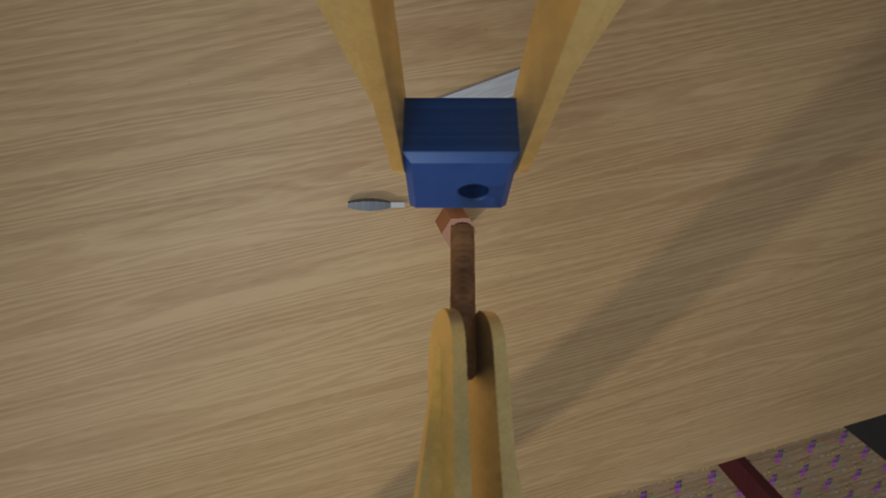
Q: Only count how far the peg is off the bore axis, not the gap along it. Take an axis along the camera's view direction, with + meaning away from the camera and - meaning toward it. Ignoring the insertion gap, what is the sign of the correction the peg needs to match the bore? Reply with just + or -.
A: +
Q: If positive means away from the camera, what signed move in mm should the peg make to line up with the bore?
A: +1 mm
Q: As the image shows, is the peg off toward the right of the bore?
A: No
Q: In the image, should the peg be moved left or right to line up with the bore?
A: Right
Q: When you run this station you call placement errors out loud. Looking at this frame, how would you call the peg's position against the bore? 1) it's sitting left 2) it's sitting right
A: 1
